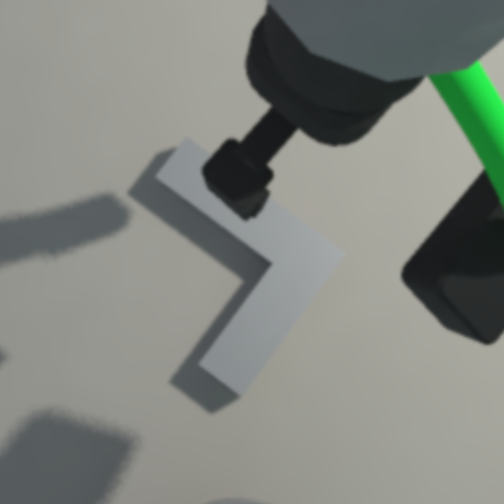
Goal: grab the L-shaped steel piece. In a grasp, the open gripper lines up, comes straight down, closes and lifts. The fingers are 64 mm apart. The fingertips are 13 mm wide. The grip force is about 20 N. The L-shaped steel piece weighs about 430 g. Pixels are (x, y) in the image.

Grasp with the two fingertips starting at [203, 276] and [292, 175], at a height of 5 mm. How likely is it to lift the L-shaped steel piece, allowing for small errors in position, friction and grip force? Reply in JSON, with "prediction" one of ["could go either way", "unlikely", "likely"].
{"prediction": "likely"}
